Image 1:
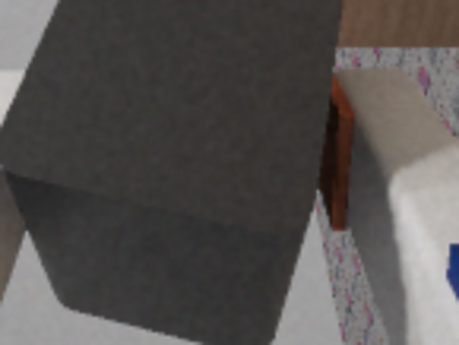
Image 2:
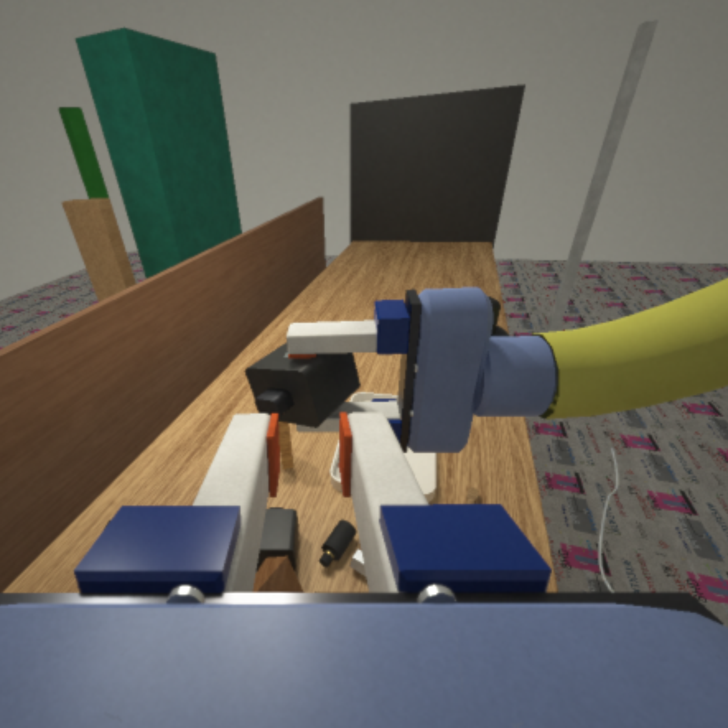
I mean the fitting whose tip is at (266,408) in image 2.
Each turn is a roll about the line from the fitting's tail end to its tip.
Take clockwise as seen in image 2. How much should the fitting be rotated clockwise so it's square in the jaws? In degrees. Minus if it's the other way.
14
